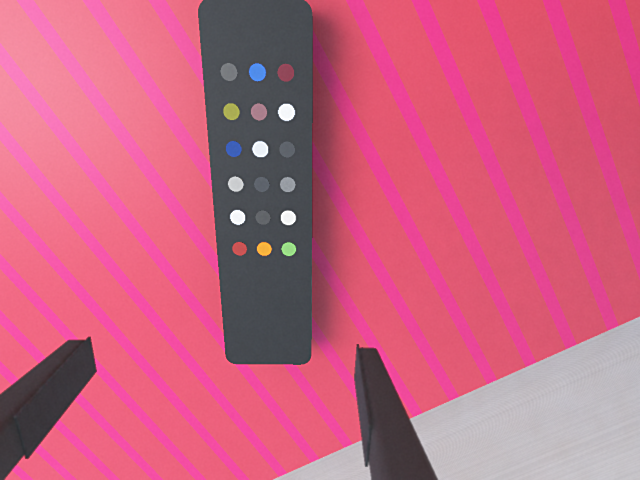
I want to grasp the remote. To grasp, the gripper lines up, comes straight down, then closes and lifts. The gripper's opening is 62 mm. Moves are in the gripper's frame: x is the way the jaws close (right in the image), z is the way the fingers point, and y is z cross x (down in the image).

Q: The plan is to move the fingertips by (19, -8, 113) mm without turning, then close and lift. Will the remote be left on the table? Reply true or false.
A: true

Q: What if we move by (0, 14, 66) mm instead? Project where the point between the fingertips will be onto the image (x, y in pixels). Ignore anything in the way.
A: (261, 285)

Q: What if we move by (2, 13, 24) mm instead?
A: (249, 345)
